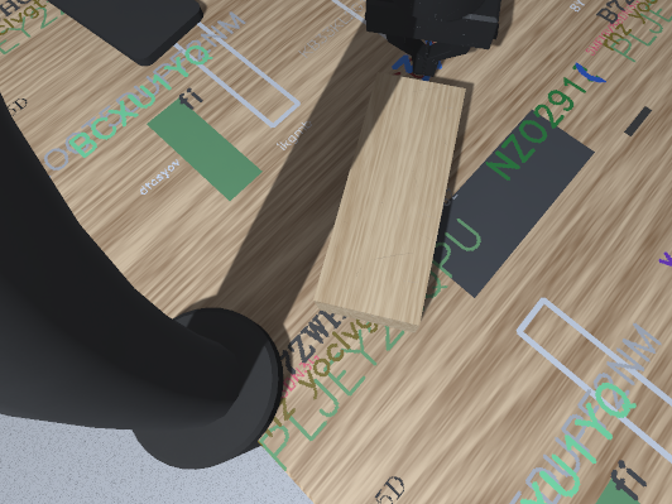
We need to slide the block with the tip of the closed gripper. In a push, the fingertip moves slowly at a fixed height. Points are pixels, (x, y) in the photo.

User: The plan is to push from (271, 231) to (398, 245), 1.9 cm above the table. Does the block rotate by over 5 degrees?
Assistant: Yes.
